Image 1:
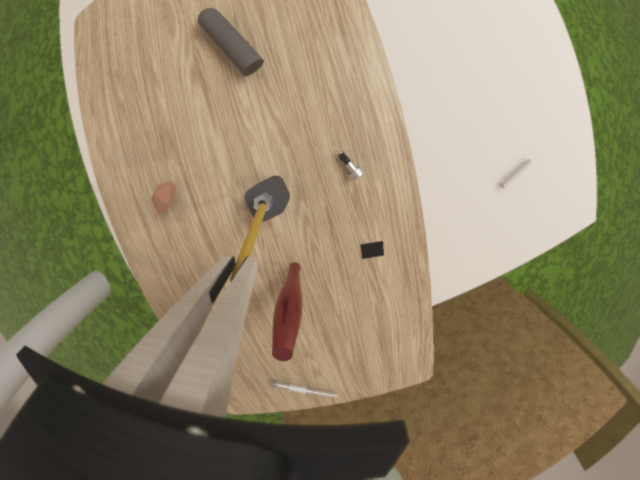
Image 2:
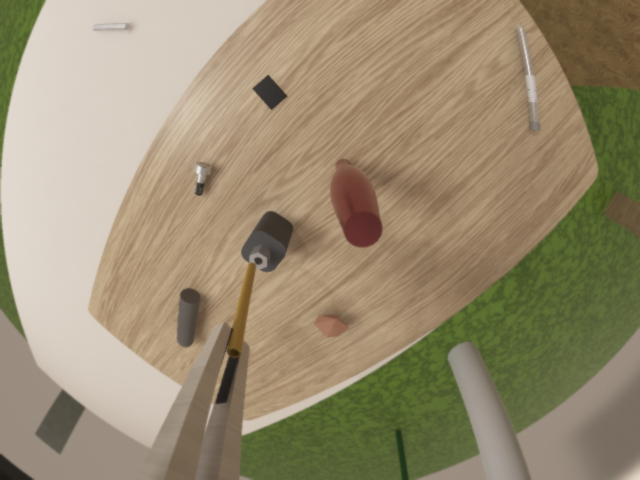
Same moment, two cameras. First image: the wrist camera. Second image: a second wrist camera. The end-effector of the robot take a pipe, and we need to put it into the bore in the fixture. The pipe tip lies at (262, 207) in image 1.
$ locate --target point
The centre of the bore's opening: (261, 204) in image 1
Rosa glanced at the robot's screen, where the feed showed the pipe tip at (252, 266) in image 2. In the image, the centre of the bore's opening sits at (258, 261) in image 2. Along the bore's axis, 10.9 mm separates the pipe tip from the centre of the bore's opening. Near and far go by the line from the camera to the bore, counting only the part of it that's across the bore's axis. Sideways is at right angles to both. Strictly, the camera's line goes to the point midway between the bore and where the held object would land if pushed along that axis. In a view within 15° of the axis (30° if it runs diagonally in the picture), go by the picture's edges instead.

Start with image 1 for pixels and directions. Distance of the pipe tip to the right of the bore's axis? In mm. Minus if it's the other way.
2.8
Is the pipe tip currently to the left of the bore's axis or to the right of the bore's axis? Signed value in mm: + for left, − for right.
-2.8
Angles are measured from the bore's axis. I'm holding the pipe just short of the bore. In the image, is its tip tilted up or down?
Up
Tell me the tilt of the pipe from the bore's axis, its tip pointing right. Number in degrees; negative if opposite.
-1
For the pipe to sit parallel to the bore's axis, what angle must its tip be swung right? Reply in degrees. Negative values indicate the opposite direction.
1
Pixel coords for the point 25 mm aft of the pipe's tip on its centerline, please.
(256, 223)
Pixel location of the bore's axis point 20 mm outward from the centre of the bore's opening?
(256, 210)
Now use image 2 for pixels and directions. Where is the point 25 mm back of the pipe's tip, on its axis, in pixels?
(247, 284)
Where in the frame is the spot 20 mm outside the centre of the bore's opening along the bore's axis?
(251, 276)
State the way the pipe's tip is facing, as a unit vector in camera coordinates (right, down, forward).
[-0.14, -0.33, 0.94]
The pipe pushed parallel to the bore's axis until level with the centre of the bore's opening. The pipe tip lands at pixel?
(255, 258)
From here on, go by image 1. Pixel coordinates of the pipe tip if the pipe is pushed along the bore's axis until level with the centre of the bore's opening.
(265, 204)
